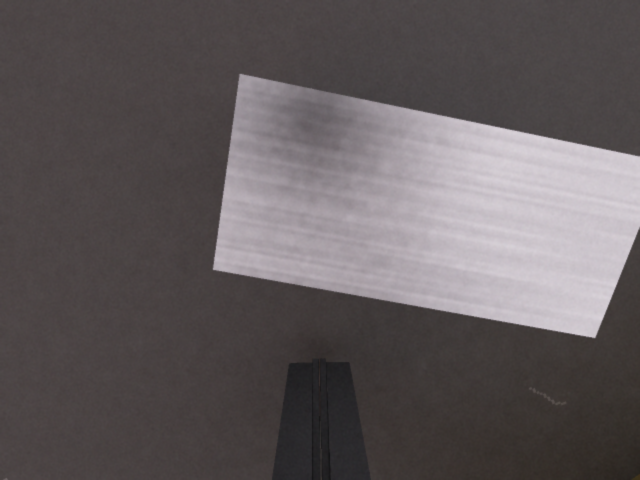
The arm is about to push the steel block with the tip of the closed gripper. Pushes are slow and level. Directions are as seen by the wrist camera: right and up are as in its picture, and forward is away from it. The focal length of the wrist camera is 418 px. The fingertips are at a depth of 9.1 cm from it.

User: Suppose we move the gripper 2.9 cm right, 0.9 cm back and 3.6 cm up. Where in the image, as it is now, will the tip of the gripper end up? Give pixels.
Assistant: (469, 214)

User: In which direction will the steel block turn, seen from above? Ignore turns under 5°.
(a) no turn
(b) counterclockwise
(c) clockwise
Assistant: b

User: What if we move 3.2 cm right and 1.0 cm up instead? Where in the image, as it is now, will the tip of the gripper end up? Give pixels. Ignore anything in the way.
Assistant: (468, 332)
